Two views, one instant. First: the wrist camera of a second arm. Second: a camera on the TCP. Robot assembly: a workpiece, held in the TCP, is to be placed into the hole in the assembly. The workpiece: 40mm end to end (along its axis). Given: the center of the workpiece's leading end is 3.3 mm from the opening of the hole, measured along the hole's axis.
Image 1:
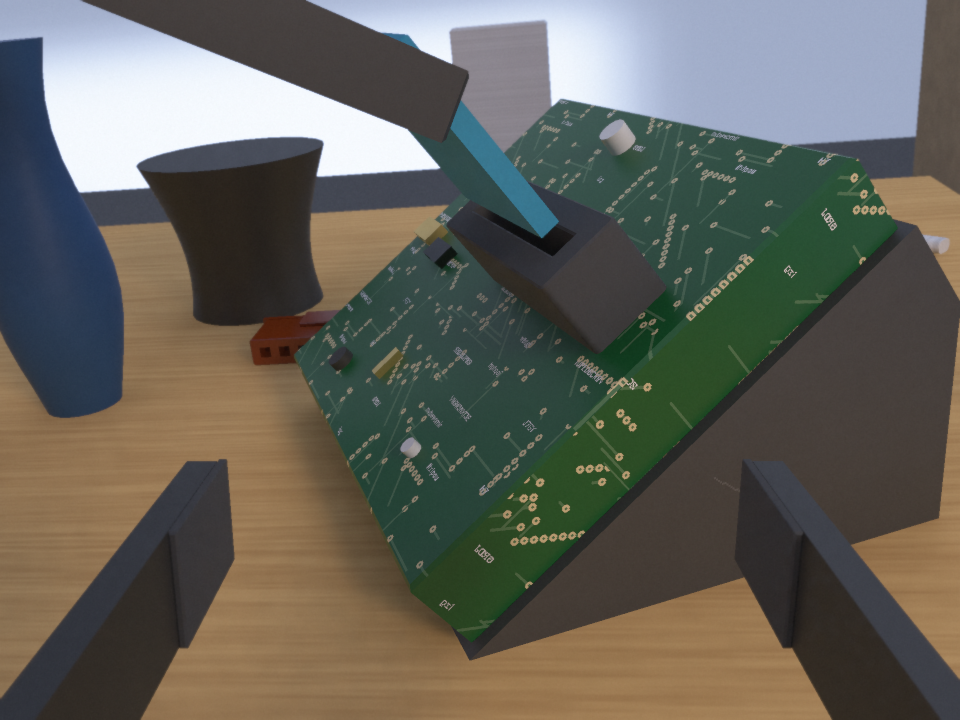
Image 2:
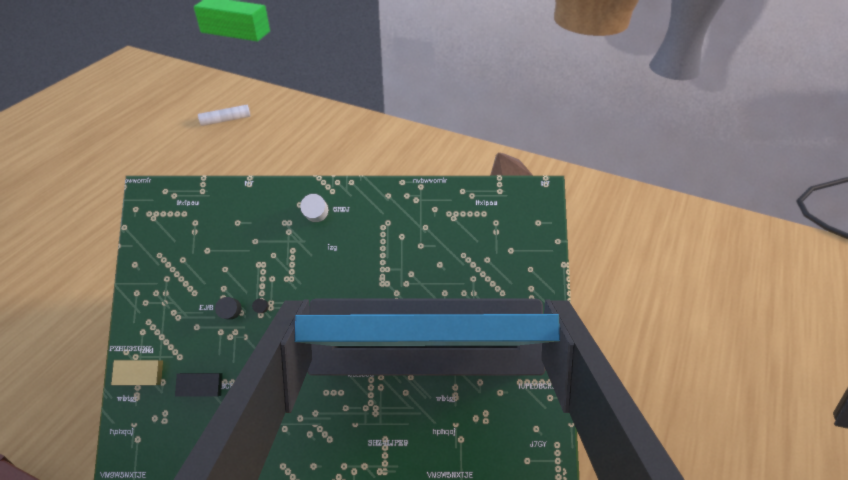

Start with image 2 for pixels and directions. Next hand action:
It's lined up and straight, so guide it straight in.

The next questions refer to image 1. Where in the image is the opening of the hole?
(518, 221)

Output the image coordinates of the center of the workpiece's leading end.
(508, 208)

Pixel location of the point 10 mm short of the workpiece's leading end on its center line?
(475, 169)

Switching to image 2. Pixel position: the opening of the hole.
(426, 336)

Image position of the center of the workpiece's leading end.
(426, 336)

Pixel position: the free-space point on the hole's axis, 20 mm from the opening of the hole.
(426, 333)

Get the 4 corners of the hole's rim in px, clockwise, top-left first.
(334, 325), (517, 325), (518, 348), (334, 348)

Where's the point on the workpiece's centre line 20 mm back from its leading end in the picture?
(426, 332)

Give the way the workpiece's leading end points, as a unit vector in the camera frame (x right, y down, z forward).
[0.00, 0.20, 0.98]

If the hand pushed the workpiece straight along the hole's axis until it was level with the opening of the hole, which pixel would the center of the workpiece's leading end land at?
(426, 336)

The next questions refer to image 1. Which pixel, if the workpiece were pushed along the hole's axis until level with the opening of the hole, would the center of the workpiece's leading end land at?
(518, 221)

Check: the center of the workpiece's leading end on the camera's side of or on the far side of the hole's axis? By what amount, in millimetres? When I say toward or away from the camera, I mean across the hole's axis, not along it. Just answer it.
0.0 mm
